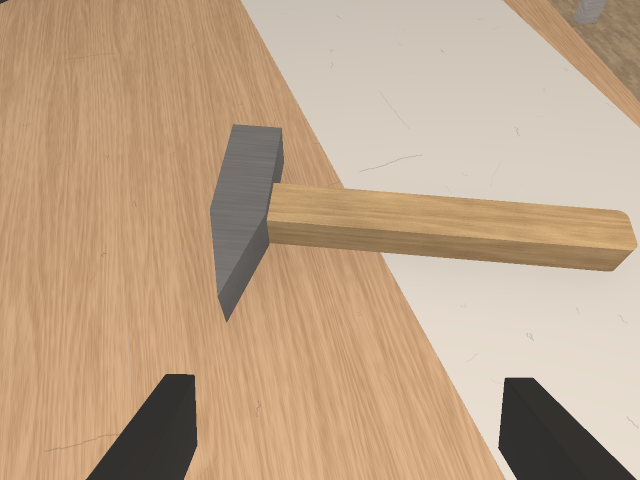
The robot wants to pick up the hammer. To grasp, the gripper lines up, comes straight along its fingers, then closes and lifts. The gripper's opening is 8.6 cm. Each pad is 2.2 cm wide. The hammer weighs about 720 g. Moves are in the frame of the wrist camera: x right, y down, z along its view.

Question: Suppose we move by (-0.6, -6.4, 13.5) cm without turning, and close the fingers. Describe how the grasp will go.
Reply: A finger hits the hammer on the way in.

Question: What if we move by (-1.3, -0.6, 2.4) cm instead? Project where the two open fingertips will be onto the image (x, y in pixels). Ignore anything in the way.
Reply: (176, 368) and (436, 371)

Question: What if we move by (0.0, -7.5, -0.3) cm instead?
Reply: (193, 142) and (505, 146)

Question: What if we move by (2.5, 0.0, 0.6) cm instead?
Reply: (288, 403) and (579, 406)

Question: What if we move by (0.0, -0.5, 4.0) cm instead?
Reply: (223, 357) and (460, 360)
